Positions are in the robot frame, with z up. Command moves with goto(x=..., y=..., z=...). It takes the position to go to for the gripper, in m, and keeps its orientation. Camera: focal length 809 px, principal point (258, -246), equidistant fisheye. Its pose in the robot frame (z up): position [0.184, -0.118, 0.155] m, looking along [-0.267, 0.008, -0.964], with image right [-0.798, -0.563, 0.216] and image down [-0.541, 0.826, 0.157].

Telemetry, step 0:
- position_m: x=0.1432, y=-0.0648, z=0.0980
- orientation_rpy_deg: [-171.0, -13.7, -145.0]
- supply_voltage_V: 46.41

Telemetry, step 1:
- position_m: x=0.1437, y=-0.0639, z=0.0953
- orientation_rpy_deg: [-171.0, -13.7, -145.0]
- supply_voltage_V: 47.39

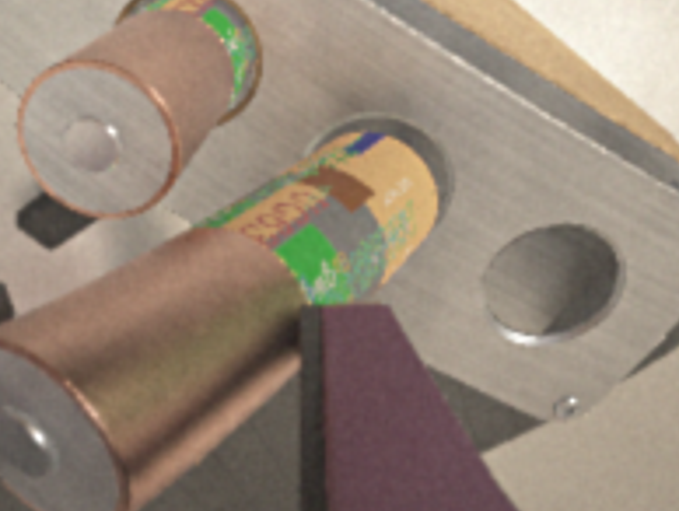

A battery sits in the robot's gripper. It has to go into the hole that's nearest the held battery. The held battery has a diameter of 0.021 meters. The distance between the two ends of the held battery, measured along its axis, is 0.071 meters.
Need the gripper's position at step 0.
x=0.1432, y=-0.0648, z=0.0980
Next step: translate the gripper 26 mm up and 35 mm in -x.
goto(x=0.1087, y=-0.0639, z=0.1213)
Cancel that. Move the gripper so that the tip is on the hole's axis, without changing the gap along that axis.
goto(x=0.1420, y=-0.0613, z=0.0962)
